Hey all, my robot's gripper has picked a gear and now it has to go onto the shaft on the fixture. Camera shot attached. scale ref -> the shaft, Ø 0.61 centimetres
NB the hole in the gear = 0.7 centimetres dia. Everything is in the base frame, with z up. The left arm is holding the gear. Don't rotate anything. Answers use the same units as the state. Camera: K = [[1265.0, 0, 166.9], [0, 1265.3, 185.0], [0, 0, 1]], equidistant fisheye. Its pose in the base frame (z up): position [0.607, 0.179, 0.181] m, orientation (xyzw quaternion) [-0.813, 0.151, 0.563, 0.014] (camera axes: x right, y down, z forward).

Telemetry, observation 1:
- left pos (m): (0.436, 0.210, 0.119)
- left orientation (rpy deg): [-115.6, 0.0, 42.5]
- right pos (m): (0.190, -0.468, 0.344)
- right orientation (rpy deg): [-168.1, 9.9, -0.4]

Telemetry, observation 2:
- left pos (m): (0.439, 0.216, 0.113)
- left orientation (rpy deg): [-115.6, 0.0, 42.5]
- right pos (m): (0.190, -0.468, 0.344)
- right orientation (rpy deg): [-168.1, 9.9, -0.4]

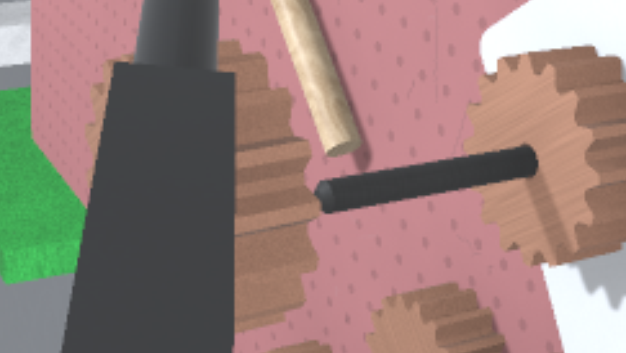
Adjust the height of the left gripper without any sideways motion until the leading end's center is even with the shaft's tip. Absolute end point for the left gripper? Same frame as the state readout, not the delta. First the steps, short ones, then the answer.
Now at (0.439, 0.216, 0.113)
Move by (0.000, 0.000, -0.026)
x: 0.439 + 0.000 = 0.439
y: 0.216 + 0.000 = 0.216
z: 0.113 - 0.026 = 0.087
So: (0.439, 0.216, 0.087)
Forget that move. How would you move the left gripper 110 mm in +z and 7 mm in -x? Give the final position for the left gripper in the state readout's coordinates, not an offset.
(0.432, 0.216, 0.223)
